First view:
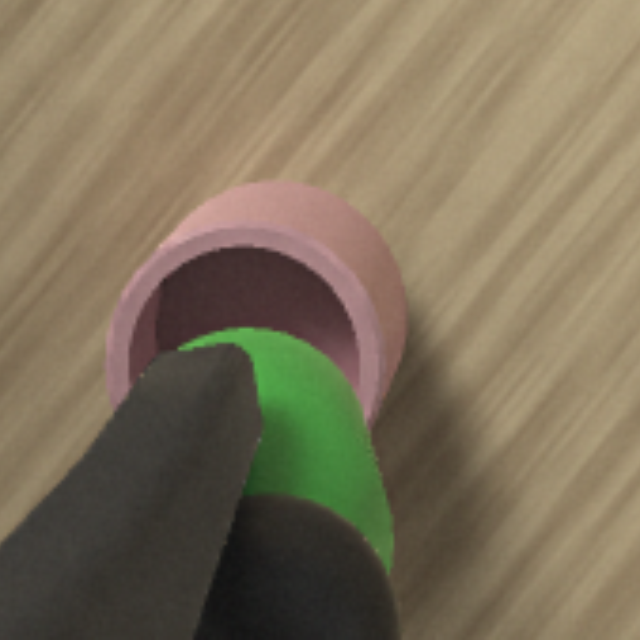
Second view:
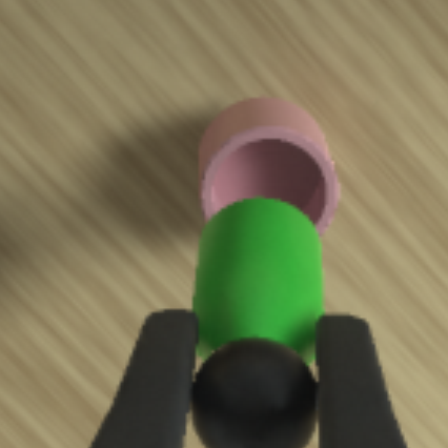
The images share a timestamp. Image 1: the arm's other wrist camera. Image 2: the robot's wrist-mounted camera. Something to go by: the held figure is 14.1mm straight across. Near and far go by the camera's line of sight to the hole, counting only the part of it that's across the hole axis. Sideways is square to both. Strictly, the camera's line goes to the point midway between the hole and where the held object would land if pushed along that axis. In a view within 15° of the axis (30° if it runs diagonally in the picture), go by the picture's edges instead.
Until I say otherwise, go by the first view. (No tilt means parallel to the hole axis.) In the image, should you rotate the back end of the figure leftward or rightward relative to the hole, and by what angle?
Leftward, 11°

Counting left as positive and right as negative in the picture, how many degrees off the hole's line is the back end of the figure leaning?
-11°

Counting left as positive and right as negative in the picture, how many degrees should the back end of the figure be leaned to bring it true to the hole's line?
11°

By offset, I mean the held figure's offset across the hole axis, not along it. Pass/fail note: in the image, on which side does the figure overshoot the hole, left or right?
Right

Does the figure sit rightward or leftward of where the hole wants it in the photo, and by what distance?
Rightward, 2.6 mm
